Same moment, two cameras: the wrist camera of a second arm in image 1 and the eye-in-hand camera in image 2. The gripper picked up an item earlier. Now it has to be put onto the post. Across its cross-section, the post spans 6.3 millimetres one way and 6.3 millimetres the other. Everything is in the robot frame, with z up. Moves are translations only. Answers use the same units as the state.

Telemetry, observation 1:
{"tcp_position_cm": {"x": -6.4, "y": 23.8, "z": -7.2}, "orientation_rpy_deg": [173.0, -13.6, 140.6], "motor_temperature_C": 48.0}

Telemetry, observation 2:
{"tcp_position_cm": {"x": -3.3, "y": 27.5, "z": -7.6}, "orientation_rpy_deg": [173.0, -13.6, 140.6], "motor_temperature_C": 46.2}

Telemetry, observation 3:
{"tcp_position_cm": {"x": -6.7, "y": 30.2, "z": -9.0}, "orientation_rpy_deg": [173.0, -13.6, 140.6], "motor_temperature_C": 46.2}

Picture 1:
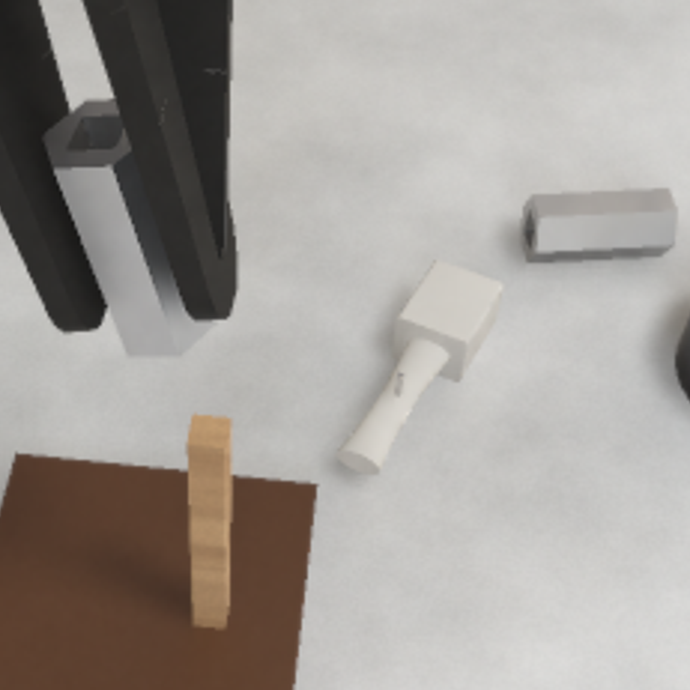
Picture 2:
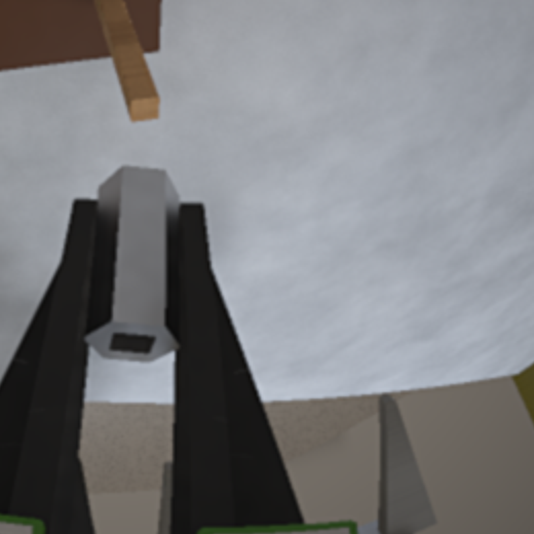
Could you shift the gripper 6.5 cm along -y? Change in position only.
{"x": 0.0, "y": -6.5, "z": 0.0}

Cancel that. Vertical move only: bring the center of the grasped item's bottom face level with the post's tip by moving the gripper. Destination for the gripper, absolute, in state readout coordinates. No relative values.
{"x": -6.7, "y": 30.2, "z": -11.2}

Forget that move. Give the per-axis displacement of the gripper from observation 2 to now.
{"x": -3.4, "y": 2.7, "z": -1.4}

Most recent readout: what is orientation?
[173.0, -13.6, 140.6]

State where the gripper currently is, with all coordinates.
{"x": -6.7, "y": 30.2, "z": -9.0}
